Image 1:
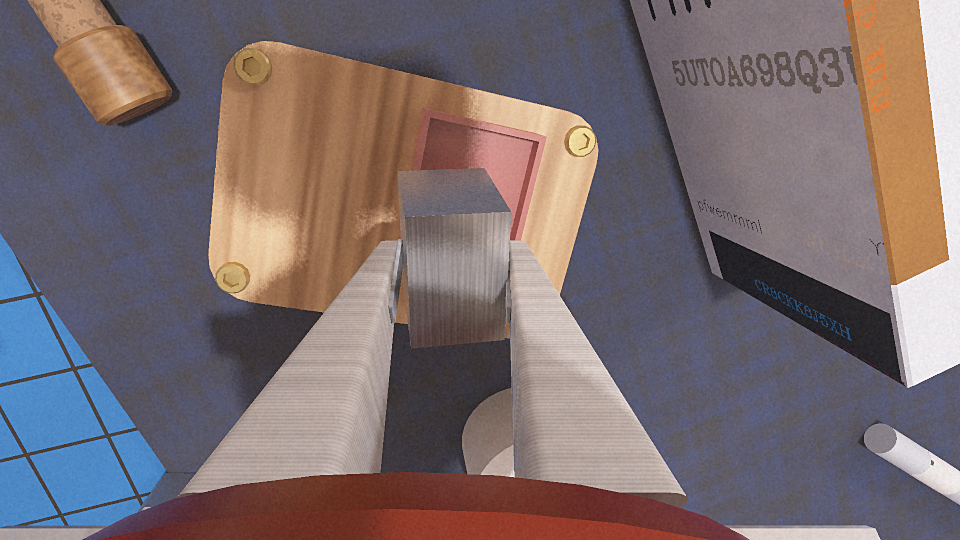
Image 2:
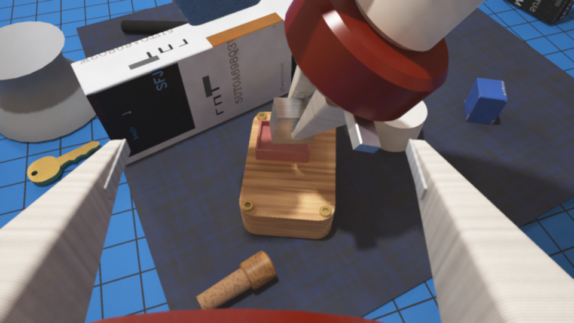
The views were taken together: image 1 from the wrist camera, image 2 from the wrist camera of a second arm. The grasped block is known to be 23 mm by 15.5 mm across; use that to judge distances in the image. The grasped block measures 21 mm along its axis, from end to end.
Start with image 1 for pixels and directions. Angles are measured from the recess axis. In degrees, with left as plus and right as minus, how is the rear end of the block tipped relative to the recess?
-2°
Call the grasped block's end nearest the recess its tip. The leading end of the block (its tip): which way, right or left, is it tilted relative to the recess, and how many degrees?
Left, 2°
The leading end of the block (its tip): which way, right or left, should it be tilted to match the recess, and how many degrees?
Right, 2°
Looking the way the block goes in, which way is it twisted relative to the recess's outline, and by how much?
Counterclockwise, 13°
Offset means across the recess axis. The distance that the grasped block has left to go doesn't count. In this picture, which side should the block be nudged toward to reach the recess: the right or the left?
It should be nudged toward the right.
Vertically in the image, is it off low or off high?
Low
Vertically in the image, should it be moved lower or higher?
Higher
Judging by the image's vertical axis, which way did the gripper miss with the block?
Down
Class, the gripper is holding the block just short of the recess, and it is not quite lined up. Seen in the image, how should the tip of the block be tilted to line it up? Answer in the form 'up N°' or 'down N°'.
down 10°
